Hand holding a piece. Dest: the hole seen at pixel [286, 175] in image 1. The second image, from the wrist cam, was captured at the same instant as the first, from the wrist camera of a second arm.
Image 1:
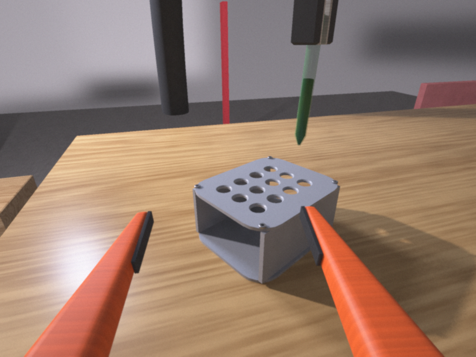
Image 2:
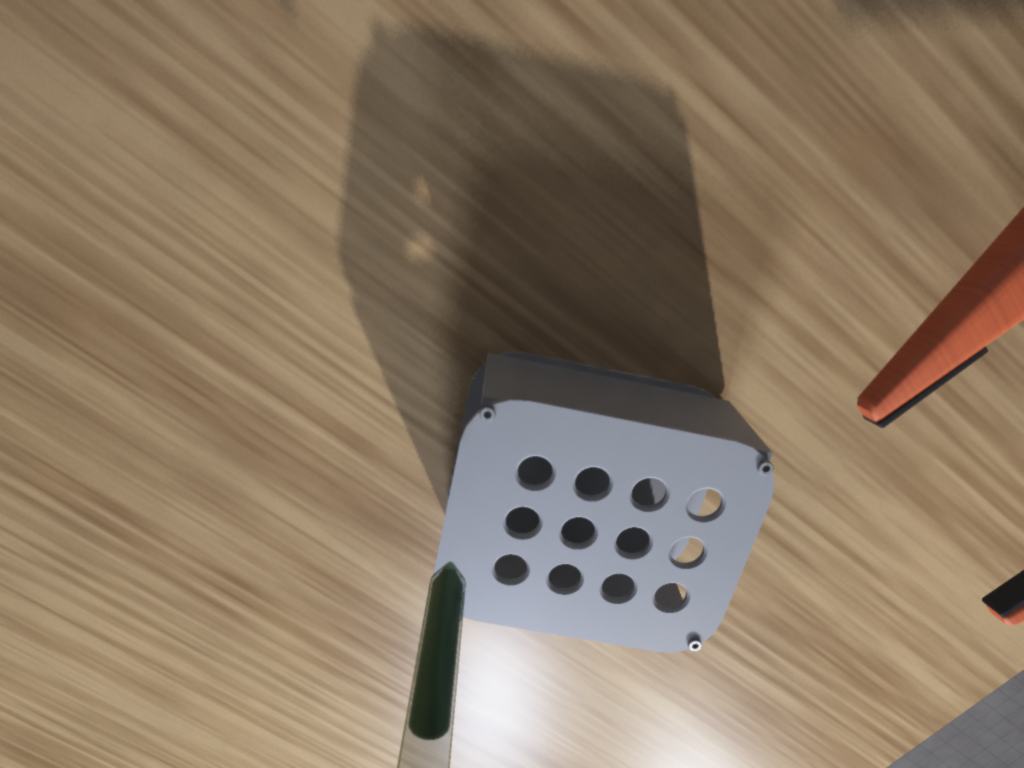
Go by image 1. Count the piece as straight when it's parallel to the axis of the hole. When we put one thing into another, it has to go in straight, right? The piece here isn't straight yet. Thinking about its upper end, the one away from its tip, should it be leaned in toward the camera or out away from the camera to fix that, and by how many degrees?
Out away from the camera, 1.9 degrees.
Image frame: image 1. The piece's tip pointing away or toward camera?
away
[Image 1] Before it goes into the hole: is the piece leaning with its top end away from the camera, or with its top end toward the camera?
toward
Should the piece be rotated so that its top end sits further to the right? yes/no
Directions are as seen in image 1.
no
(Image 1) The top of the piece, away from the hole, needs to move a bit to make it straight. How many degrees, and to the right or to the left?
2.2° to the left
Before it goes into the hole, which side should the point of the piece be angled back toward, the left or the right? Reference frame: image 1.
It should be angled back toward the right.
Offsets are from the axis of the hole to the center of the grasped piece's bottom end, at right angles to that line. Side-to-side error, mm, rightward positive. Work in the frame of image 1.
7 mm
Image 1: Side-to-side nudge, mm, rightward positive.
-7 mm
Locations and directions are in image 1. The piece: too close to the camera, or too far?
Too far
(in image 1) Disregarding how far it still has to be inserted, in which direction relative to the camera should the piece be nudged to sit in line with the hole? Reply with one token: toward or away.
toward
